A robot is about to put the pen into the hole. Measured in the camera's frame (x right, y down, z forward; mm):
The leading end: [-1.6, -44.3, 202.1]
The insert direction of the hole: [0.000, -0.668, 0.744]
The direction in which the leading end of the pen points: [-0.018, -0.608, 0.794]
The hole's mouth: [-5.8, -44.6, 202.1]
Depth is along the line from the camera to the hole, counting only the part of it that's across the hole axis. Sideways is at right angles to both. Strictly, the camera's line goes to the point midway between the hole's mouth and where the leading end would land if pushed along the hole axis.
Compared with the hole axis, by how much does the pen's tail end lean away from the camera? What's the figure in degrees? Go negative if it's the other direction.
-4

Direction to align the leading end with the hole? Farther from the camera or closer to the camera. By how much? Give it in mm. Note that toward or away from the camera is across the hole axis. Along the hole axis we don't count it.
Closer, 0.1 mm

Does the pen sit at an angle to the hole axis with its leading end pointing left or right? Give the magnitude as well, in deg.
Left, 1°

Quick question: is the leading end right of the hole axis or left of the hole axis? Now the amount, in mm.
Right, 4.2 mm
